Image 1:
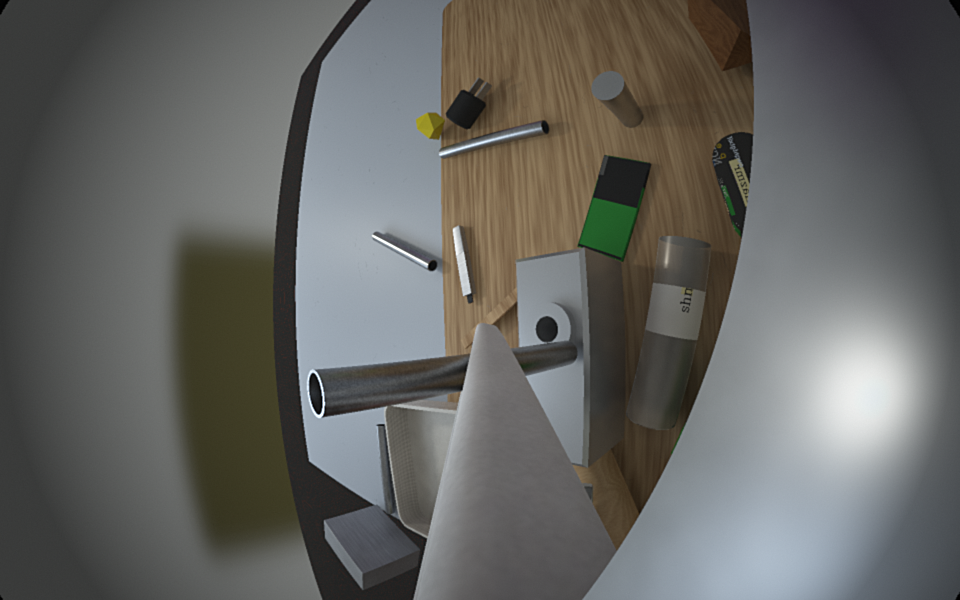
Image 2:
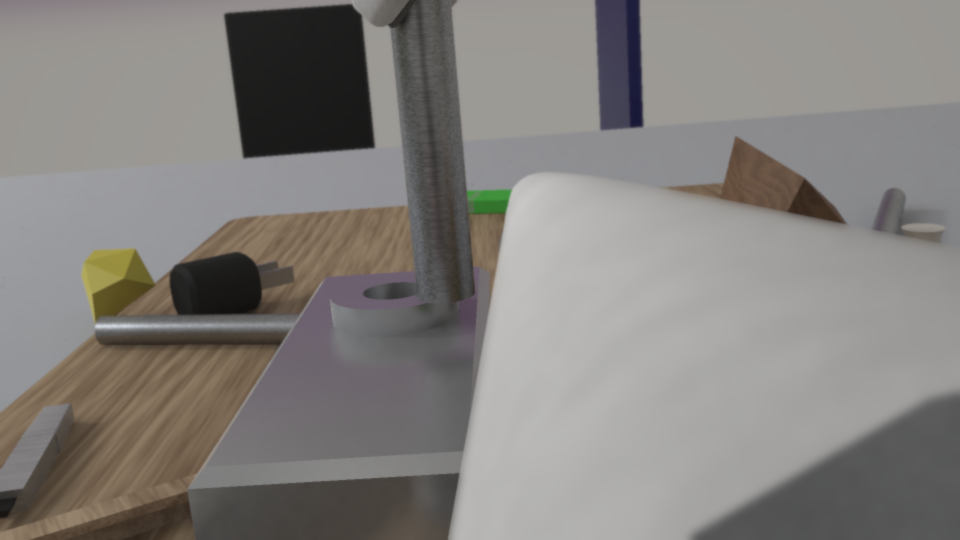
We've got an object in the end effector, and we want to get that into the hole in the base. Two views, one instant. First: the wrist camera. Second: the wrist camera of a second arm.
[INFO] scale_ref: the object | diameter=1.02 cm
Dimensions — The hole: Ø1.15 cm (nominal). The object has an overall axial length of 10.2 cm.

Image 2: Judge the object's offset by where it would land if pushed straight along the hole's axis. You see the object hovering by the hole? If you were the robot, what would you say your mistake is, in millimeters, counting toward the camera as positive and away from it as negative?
+11 mm
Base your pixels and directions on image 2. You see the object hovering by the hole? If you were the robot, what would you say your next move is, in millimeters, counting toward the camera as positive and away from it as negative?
-11 mm
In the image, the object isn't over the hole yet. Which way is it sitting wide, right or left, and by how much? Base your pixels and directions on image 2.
Right, 9 mm
